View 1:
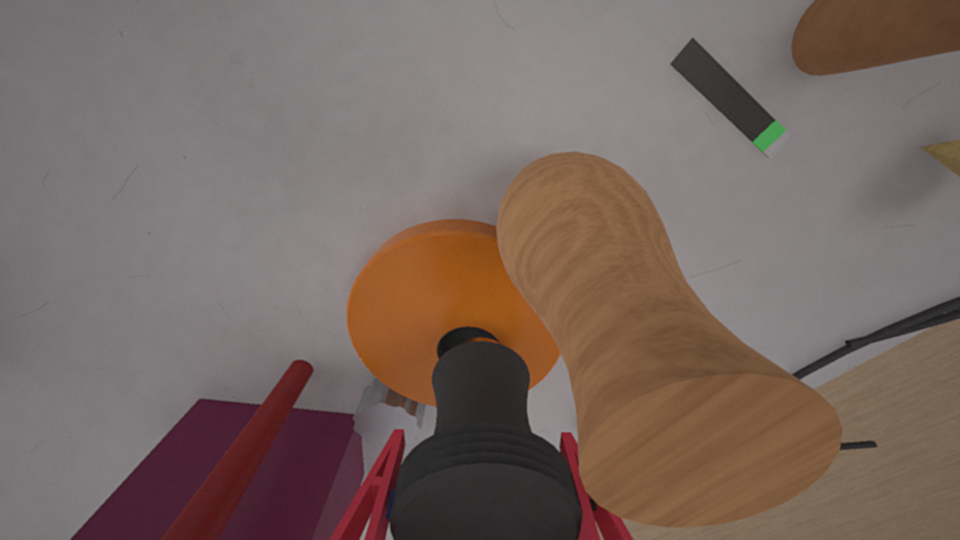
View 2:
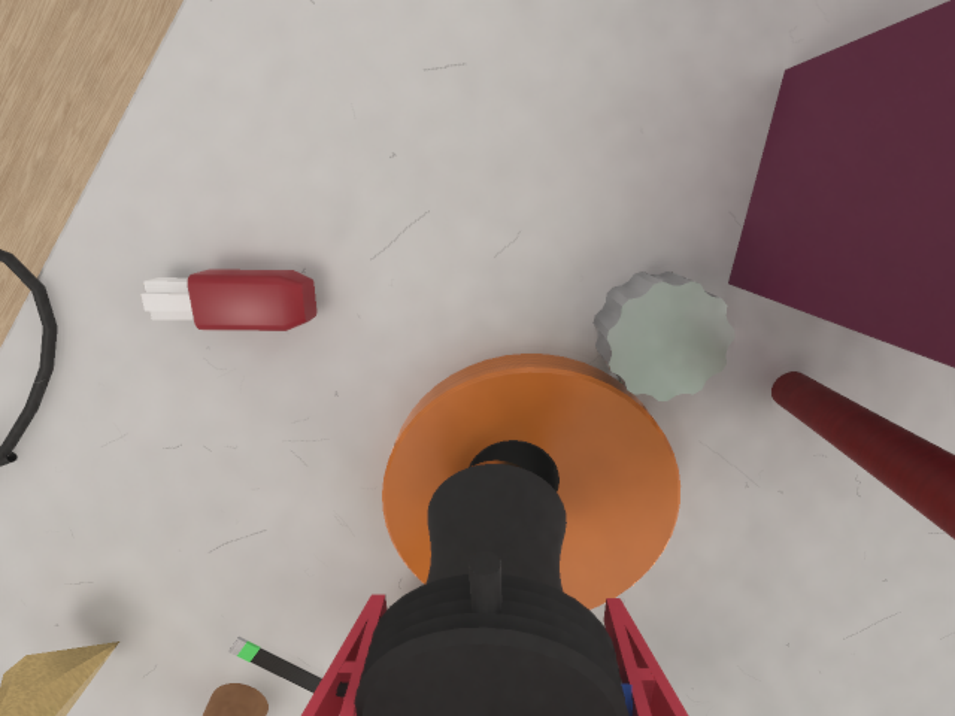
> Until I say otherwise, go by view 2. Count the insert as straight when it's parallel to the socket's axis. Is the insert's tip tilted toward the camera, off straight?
Yes.
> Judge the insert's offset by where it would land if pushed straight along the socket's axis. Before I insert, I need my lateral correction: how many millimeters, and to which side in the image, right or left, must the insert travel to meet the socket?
5.1 mm, right
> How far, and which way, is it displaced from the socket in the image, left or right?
5.1 mm left
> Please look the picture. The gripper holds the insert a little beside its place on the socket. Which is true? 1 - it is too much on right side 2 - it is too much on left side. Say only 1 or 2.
2
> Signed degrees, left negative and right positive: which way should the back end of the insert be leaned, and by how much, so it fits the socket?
+2°
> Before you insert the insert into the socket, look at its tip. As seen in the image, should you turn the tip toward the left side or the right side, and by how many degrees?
The left side, 2 degrees
